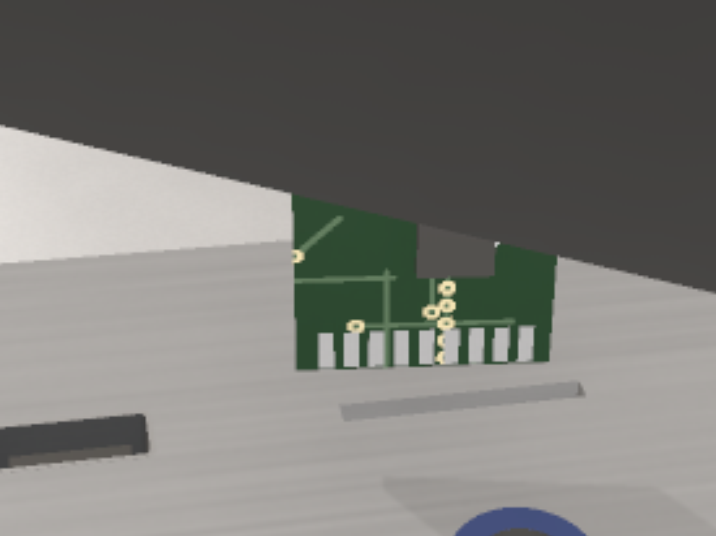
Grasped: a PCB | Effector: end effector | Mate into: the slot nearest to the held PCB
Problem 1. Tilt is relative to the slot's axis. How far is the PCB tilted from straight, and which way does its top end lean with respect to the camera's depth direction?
2 degrees, top end toward the camera
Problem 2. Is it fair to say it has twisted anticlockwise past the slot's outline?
No
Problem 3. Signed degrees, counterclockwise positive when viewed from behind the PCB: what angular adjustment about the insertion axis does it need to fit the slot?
+9
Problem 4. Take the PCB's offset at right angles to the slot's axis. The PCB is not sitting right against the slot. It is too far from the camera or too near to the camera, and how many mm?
Too near to the camera, by 3 mm.
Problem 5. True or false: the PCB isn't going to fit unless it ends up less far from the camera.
False
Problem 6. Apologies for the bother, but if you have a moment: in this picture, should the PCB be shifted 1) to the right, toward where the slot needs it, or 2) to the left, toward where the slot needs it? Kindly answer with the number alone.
1
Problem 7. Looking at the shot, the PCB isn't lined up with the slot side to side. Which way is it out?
Left
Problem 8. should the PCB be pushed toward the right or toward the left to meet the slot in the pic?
toward the right
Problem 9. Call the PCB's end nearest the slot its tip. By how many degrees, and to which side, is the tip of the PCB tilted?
2° to the right
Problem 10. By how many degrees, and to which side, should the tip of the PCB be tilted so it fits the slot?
2° to the left
